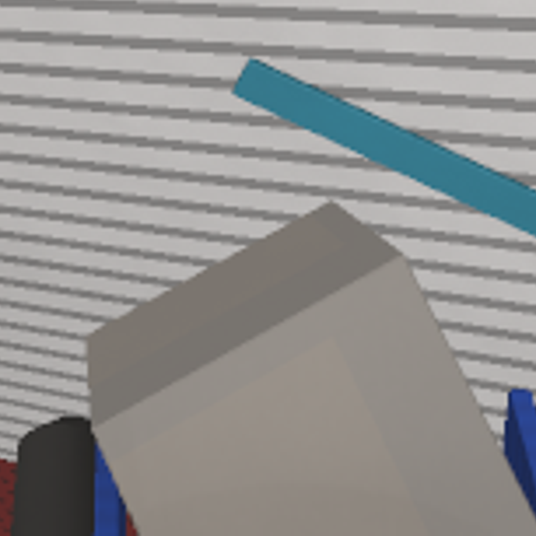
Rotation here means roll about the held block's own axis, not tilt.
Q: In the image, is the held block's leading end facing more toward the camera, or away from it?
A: Away
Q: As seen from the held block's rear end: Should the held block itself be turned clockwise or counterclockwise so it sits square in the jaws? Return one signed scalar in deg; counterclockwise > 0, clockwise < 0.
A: -24
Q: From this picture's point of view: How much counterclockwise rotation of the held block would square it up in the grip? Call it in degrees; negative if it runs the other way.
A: -24
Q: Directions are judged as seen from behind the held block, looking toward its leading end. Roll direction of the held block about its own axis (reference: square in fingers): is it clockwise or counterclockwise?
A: Counterclockwise
